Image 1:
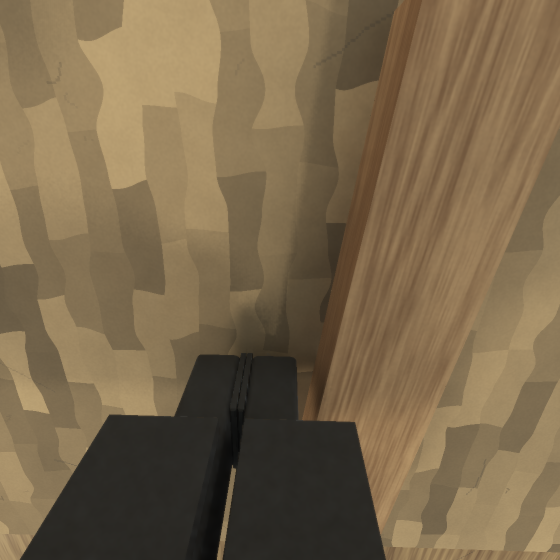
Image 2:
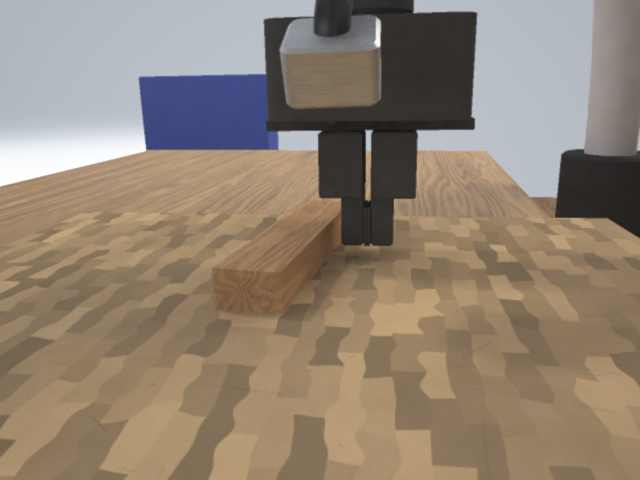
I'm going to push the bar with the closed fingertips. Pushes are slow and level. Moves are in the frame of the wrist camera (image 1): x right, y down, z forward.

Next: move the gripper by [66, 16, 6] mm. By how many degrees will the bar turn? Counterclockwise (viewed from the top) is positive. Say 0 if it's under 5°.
43
